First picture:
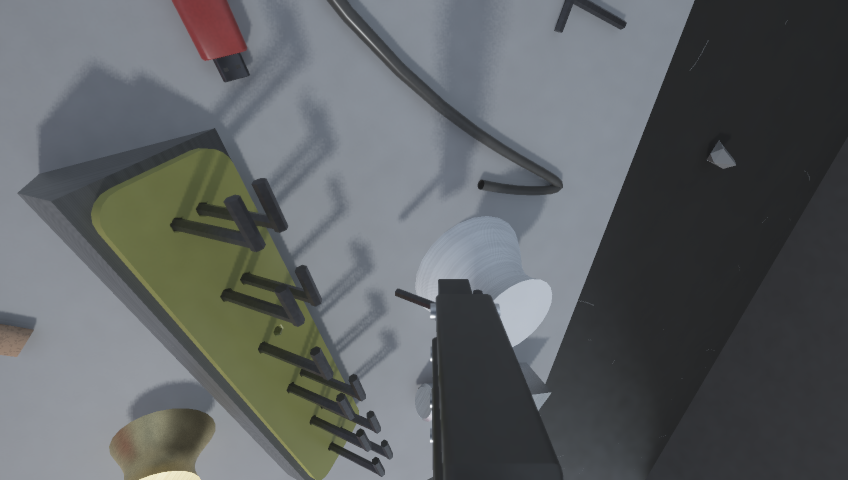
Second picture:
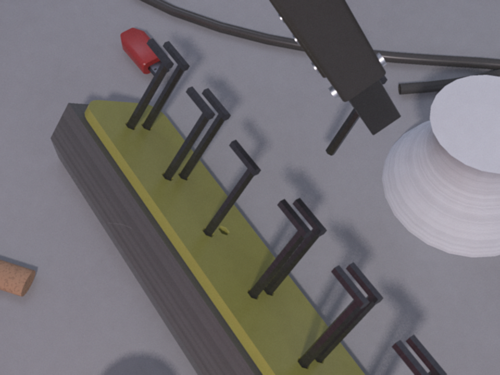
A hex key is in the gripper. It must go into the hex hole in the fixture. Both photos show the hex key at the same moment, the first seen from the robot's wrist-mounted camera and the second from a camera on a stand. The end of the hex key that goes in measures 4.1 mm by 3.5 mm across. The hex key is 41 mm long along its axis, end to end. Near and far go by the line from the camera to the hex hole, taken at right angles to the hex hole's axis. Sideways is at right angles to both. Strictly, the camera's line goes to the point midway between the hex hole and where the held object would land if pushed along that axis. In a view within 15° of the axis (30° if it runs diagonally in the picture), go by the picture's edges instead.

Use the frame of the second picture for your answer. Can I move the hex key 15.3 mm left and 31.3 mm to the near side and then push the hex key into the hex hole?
Not yet. Tilt the hex key's rear end 3.1° right and 6.4° to the far side, pivoting on its leading end. Roll it 18.5° counterclockwise, as seen from its rear end. Then make that move, and guide it straight in.
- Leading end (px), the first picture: [396, 292]
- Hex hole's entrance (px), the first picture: [278, 330]
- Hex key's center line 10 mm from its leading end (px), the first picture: [415, 298]
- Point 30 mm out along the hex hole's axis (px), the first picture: [332, 350]
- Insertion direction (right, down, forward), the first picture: [-0.90, -0.15, 0.41]
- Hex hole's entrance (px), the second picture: [224, 230]
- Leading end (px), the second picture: [329, 152]
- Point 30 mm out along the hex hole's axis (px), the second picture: [263, 175]
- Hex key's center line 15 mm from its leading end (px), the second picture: [348, 125]
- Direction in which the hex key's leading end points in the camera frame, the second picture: [-0.43, 0.70, 0.57]
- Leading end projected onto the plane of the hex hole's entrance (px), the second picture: [276, 221]
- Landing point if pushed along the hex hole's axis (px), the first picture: [326, 274]
